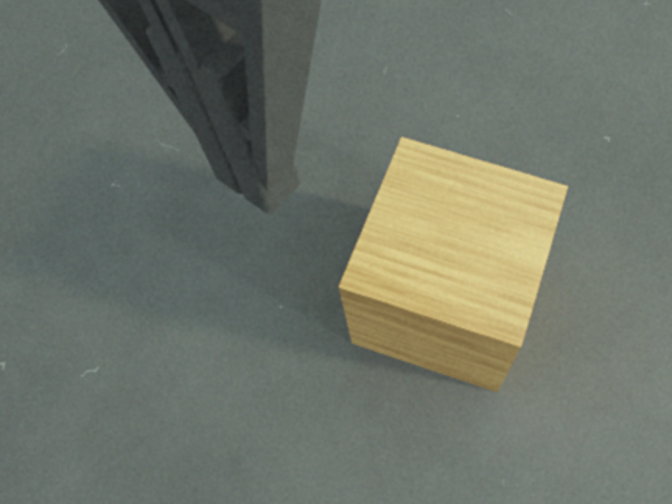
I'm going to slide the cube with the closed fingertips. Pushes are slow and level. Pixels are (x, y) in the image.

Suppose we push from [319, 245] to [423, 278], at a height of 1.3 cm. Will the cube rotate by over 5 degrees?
No
